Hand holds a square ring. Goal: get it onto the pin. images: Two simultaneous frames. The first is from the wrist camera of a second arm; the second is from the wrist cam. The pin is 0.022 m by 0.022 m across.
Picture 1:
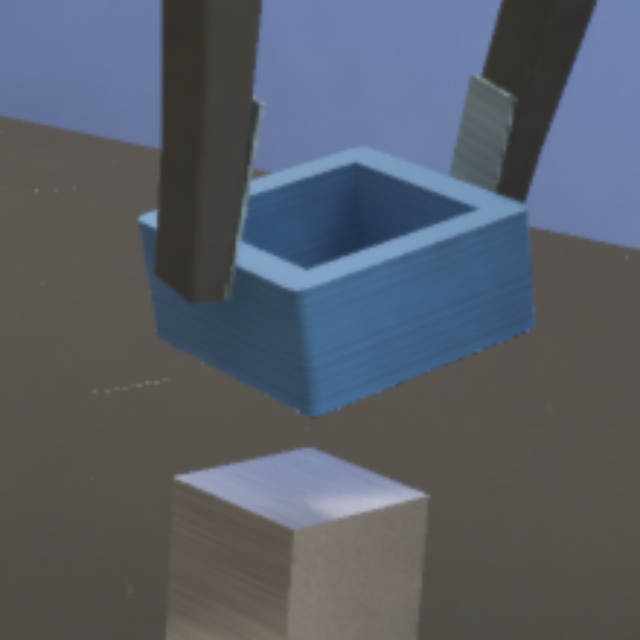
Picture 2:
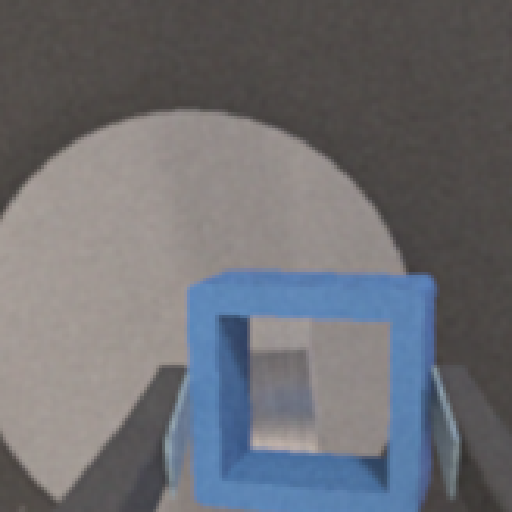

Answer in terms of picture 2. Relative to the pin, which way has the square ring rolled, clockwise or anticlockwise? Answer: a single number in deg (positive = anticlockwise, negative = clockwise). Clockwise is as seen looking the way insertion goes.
-7

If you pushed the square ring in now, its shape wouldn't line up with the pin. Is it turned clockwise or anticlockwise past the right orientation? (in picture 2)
It's turned clockwise past it.

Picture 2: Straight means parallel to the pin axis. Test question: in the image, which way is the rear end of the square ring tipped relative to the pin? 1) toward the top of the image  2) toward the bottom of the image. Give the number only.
2

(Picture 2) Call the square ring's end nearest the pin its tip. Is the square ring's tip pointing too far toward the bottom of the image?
No

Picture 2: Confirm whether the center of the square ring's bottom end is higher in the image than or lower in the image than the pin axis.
higher

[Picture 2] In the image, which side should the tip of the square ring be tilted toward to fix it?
Left

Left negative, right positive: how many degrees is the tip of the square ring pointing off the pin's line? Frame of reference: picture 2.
13°
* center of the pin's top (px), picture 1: (302, 486)
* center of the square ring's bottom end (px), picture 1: (346, 332)
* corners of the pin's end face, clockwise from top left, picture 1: (173, 476), (309, 447), (428, 495), (293, 529)
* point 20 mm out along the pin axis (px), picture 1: (312, 329)
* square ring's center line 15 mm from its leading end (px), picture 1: (333, 223)
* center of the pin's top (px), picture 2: (254, 413)
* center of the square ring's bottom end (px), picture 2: (325, 378)
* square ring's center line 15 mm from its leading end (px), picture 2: (304, 402)
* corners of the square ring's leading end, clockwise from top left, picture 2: (221, 268), (435, 275), (429, 485), (226, 470)
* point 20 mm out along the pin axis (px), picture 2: (247, 445)
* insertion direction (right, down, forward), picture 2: [0.00, -0.11, 0.99]
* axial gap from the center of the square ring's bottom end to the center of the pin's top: 15.7 mm
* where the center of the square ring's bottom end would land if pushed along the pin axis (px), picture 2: (324, 358)
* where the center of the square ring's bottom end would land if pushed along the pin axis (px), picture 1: (338, 448)
